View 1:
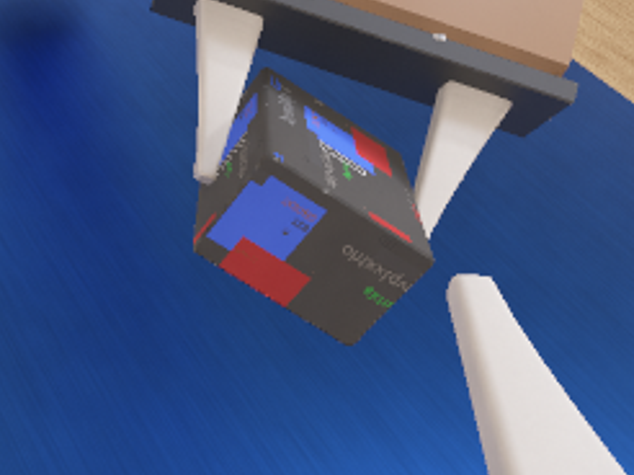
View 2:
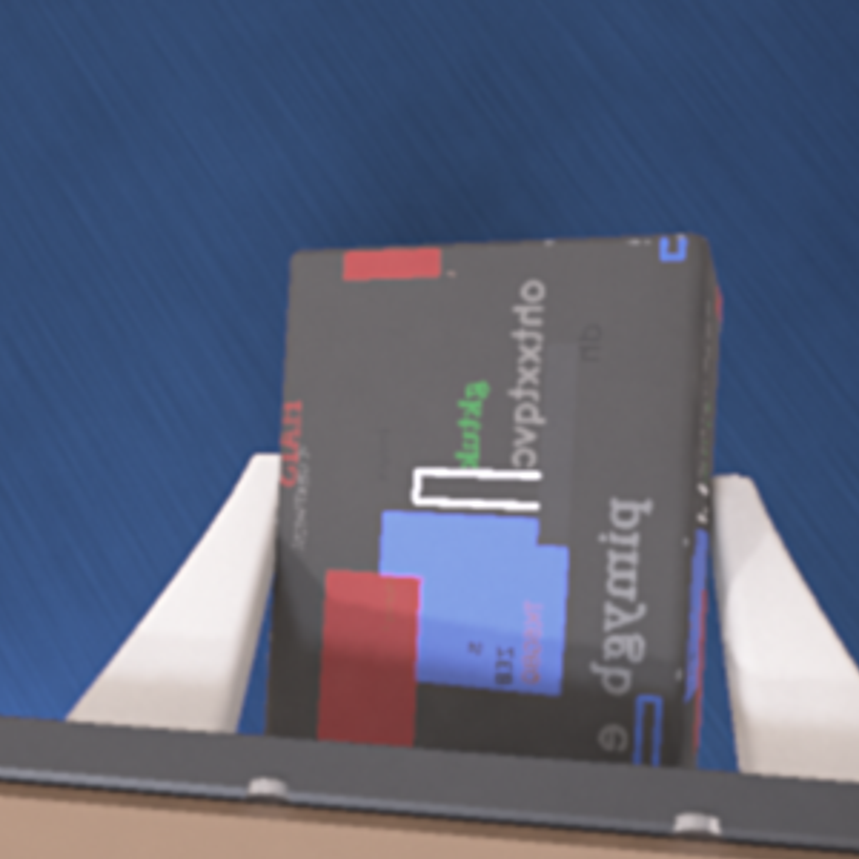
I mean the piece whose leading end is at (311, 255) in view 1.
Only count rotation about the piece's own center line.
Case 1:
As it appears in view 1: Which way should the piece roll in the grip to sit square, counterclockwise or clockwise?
Counterclockwise

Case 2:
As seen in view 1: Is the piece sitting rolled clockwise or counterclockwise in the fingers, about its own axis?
Clockwise

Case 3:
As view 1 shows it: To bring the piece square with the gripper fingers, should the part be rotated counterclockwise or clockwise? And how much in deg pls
Counterclockwise, 14 degrees

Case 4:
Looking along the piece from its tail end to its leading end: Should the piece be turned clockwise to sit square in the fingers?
Yes
